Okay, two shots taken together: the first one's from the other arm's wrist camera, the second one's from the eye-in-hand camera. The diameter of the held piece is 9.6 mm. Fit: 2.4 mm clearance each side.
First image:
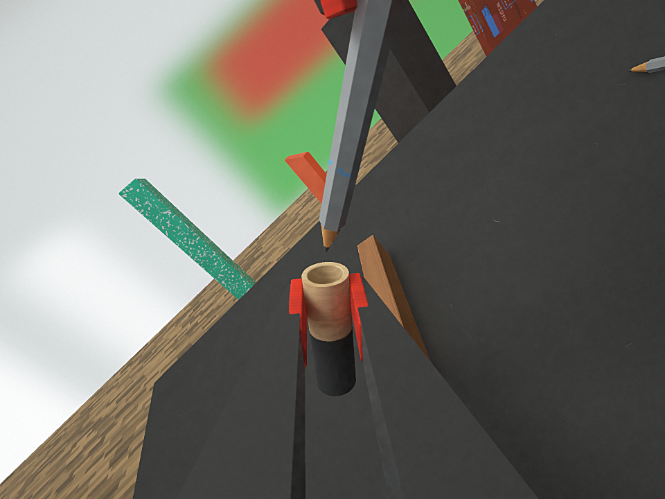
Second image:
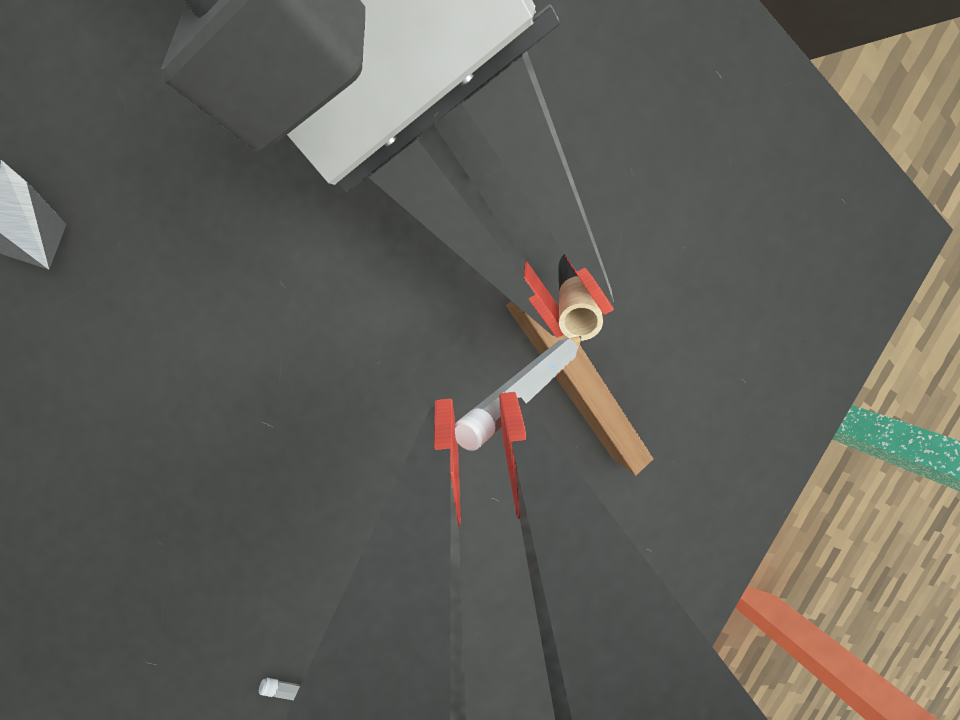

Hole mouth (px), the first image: (325, 273)
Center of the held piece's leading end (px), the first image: (325, 251)
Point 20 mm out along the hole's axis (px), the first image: (320, 228)
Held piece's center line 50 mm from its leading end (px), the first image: (349, 141)
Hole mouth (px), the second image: (580, 322)
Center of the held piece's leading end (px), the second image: (580, 337)
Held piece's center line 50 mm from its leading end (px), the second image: (533, 377)
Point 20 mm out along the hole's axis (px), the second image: (582, 347)
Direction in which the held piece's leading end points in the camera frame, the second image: [0.49, -0.32, 0.81]
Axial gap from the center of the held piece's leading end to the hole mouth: 0.010 m
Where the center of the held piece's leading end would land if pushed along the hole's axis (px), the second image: (579, 325)
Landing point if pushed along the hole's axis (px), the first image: (327, 271)
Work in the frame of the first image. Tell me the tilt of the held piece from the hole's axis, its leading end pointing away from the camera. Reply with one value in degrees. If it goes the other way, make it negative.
23
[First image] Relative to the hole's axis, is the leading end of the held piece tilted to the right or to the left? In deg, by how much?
Left, 11°
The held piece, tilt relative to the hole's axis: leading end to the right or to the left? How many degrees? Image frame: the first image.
Left, 11°
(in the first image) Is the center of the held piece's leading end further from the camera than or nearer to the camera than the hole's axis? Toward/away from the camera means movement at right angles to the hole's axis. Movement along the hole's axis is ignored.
Further
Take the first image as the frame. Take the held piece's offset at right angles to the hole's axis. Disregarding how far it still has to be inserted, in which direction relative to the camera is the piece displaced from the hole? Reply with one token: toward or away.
away
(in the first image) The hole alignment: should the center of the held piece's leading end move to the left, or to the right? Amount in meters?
Left, 0.001 m
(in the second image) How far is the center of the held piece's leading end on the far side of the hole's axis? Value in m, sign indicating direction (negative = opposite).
0.002
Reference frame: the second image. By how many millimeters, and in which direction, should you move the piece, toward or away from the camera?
2 mm toward the camera
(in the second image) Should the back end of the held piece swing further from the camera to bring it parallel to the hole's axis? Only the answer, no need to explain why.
Yes
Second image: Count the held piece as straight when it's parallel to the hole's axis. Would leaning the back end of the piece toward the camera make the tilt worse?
Yes
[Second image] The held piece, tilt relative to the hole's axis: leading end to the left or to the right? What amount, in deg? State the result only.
Right, 20°
